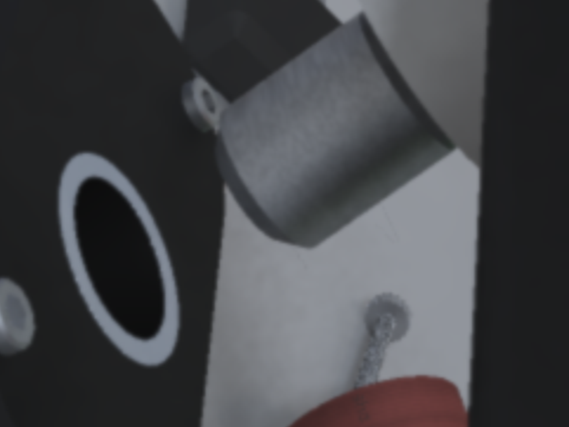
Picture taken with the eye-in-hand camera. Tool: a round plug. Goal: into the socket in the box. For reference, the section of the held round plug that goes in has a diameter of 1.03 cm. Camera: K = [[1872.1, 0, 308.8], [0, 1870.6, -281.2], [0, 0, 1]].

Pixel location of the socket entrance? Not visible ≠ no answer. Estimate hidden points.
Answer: (120, 257)
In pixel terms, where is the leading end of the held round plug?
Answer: (249, 191)
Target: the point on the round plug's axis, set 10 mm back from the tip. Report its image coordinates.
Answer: (376, 101)
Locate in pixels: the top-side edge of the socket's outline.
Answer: (88, 177)
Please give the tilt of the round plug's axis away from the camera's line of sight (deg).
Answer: 72.9°
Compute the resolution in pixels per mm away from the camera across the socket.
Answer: 6.6
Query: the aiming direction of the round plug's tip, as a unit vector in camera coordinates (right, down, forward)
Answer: [-0.80, 0.59, 0.13]
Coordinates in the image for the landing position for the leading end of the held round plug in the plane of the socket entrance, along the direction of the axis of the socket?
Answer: (109, 253)
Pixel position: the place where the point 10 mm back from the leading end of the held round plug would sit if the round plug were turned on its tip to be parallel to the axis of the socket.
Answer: (388, 129)
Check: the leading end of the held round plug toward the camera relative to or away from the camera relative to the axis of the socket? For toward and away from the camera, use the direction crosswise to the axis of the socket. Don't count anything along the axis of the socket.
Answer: Toward
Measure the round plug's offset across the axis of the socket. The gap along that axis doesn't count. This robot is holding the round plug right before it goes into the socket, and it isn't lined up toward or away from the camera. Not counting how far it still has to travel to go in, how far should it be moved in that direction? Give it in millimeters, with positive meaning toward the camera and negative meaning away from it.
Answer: -1 mm
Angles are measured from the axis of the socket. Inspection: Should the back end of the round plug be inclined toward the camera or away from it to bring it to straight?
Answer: The back end should be inclined 3.3° toward the camera.
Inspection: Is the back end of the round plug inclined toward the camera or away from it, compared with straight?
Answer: The back end is inclined 3.3° away from the camera.
